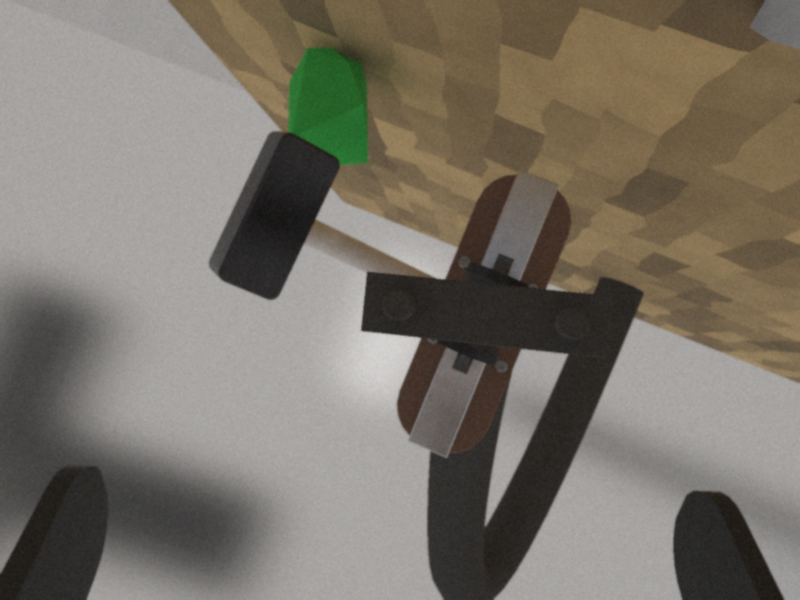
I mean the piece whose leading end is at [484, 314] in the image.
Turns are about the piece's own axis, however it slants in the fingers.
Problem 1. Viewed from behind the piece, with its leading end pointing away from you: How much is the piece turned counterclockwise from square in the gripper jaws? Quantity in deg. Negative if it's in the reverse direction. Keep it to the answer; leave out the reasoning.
-16.3

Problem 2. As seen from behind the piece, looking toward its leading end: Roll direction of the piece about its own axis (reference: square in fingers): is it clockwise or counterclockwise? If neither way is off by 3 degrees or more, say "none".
clockwise

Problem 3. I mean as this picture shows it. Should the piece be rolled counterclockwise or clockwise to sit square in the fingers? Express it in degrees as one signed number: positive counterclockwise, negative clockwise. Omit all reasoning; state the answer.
-16.3

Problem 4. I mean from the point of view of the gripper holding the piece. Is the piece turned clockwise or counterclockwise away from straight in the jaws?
clockwise
